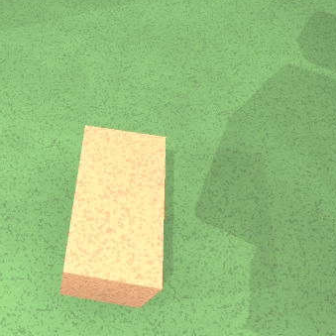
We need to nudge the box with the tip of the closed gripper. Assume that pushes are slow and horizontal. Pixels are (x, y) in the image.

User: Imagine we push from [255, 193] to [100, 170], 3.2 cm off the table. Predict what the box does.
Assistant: It slides, and turns counterclockwise by about 50° (seen from above).
